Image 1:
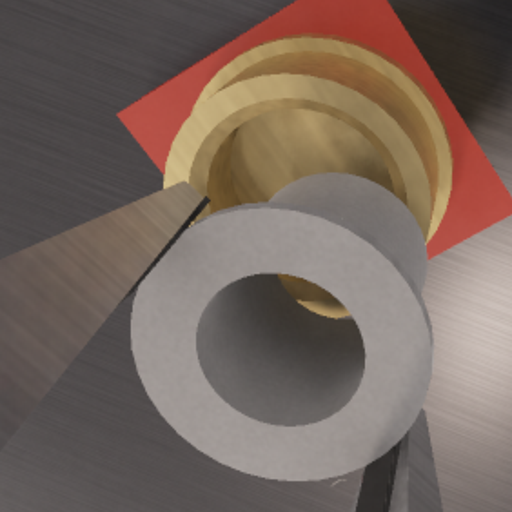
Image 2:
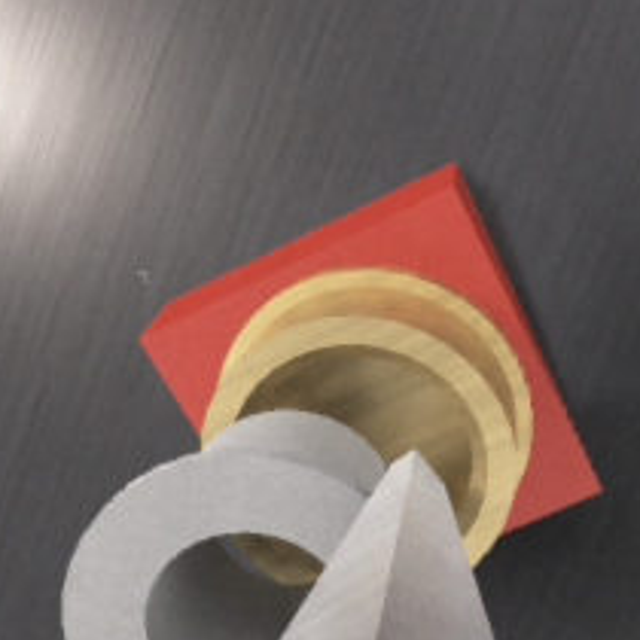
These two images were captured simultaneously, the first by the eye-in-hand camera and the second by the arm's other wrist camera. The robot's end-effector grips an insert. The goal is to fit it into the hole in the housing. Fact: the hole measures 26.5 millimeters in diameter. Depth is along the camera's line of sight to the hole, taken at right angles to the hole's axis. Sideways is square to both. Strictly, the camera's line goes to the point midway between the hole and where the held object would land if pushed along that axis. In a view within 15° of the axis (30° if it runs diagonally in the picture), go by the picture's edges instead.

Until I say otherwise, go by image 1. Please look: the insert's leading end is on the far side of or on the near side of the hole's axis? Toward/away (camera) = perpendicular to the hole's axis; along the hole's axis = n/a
Far side
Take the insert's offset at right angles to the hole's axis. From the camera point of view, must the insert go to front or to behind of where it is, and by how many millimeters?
To front, 4.0 mm
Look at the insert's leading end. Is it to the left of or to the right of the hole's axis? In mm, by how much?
Right, 8.4 mm
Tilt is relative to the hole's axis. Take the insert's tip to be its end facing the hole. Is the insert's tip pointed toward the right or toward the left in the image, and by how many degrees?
Toward the right, 4°
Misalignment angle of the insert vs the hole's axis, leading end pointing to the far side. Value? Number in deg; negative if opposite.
1
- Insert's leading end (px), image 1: (339, 257)
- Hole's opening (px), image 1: (298, 204)
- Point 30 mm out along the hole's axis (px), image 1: (235, 310)
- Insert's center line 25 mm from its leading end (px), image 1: (286, 342)
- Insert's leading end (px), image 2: (292, 511)
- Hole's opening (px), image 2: (359, 468)
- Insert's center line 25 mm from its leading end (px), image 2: (254, 613)
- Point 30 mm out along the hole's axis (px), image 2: (311, 601)
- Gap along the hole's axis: 1.6 mm
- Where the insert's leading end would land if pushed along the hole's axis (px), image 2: (294, 505)
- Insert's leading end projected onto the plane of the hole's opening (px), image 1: (341, 252)
